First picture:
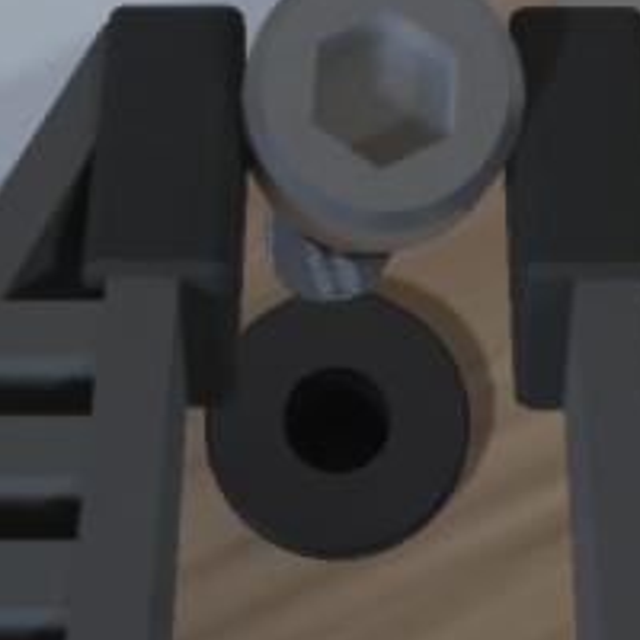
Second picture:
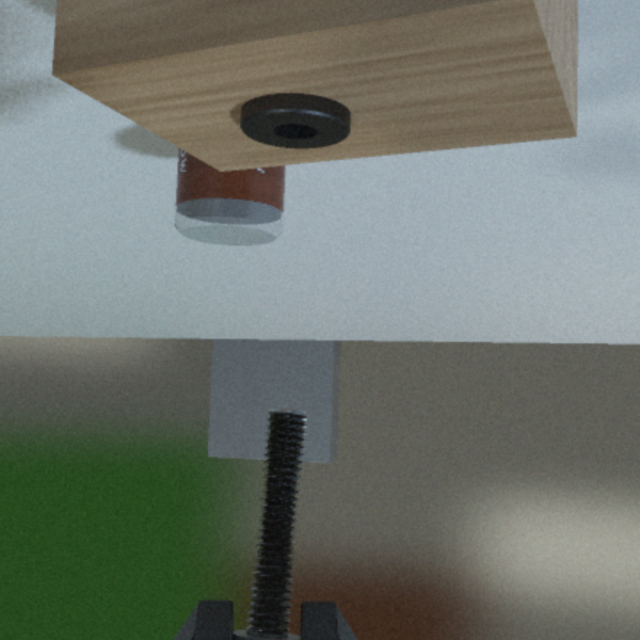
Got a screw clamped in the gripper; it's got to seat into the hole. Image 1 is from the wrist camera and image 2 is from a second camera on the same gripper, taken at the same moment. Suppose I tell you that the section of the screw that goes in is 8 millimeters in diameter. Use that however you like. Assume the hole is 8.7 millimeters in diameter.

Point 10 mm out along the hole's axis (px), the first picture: [337, 394]
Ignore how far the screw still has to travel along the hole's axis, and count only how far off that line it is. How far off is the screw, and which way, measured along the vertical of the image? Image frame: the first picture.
0.6 mm toward the top
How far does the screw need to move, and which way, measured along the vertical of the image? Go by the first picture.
0.6 mm toward the bottom
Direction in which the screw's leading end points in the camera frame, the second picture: [0.09, -0.97, 0.21]
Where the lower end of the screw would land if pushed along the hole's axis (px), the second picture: [299, 133]
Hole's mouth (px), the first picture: [337, 419]
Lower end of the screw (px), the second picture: [288, 411]
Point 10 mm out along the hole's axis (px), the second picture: [293, 182]
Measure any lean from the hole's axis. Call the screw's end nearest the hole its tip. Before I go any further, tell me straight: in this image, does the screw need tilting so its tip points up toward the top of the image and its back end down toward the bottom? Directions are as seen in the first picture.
No
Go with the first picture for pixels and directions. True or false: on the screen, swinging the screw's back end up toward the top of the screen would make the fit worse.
False
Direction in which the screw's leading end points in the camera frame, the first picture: [-0.07, 0.22, 0.97]
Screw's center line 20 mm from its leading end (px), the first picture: [346, 189]
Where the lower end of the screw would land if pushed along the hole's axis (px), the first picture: [326, 411]
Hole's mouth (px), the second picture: [295, 131]
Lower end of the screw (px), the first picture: [326, 240]
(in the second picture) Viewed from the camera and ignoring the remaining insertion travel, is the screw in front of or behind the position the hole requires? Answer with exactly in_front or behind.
behind
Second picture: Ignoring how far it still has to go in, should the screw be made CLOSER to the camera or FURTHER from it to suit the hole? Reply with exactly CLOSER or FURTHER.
CLOSER
